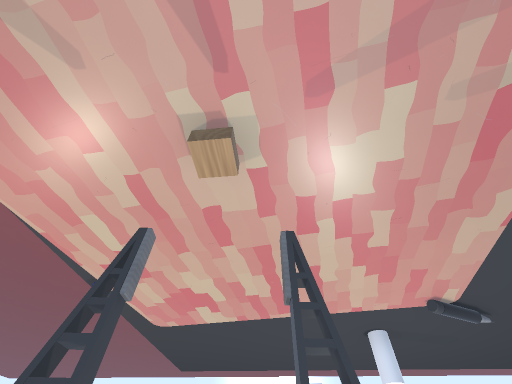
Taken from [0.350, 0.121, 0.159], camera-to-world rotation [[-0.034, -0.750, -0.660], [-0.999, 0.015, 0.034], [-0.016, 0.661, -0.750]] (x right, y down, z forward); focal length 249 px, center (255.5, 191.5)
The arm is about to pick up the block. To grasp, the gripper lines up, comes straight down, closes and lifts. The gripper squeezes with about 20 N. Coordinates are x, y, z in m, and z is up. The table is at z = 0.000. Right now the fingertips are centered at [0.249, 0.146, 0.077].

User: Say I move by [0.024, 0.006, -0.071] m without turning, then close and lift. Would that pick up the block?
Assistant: No.
